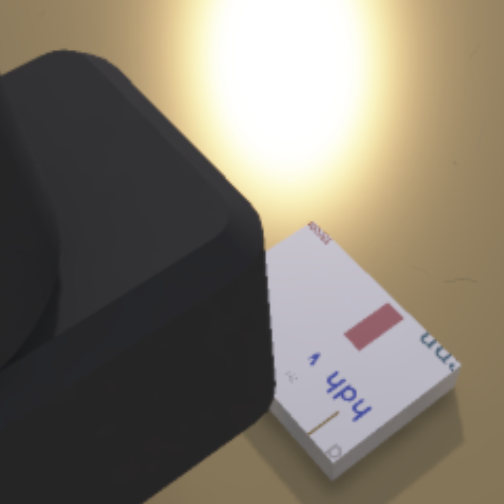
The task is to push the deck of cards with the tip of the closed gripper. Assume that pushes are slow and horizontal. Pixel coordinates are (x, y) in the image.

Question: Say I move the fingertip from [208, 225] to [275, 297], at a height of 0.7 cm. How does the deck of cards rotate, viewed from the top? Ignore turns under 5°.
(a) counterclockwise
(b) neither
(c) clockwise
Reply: b
